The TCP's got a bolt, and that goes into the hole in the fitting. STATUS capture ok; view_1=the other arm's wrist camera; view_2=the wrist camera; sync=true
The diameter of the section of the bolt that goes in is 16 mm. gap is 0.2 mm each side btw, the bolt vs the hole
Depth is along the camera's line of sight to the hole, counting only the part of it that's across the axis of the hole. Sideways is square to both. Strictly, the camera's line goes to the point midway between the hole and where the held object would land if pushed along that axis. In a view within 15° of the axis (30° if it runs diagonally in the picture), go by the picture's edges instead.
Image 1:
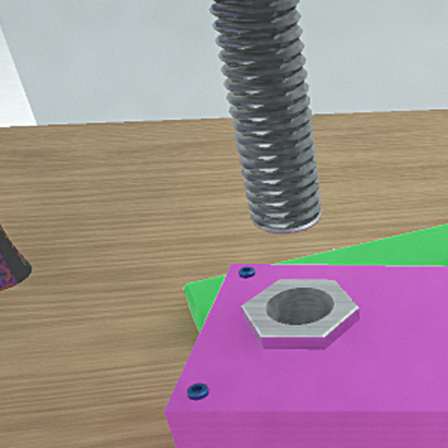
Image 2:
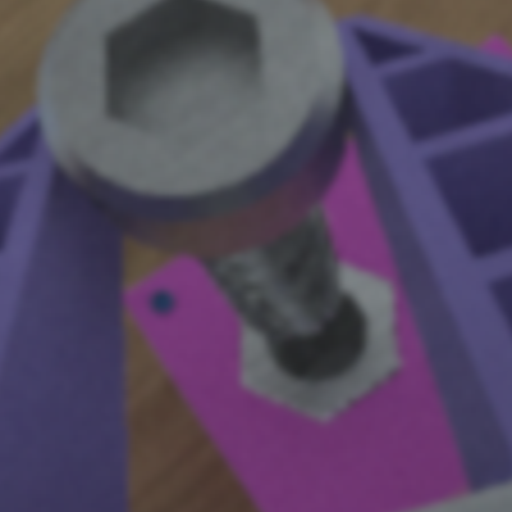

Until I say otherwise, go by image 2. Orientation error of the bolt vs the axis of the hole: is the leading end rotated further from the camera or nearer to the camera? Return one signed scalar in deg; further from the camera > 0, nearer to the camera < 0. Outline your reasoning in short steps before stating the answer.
Leading end at [286, 287]
50 mm back along its center line: [231, 169]
If it were straight, that would be at [209, 143]
The difference has a component of 32.8 px nearer to the camera
At about 8.95 px/mm, that's 32.8 / 8.95 = 3.7 mm
Its tail end leans asin(3.7 / 50) = 4° that way, so its leading end points further from the camera
Answer: +4

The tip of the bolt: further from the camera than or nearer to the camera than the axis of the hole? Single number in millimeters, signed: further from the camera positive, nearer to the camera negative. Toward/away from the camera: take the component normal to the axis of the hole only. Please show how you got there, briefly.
Image 2: leading end at [286, 287], hole at [316, 332]
Image 1: leading end at [287, 217], hole at [300, 305]
Let g be the gap along the axis, d the offset away from image 2's camera, and s the offset to the right in image 2
s ≈ -0.7 mm
In image 2 it looks 7.8 mm out along the axis: 0.28 g + 0.96 d + 0.01 s = 7.8
In image 1 it looks 19.9 mm out along the axis: 0.83 g + 0.52 d - 0.19 s = 19.9
Solving: g = 22.9 mm, d = 1.5 mm
Answer: +1.5
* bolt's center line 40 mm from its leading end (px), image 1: [257, 22]
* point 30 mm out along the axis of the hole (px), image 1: [284, 189]
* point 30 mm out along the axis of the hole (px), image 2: [288, 278]
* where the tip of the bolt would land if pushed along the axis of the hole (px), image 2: [308, 327]
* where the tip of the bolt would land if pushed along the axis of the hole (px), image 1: [298, 301]

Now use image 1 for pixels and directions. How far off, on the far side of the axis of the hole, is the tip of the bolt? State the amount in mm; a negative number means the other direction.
+1.6

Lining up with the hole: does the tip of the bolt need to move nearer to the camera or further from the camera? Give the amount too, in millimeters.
nearer, 1.6 mm
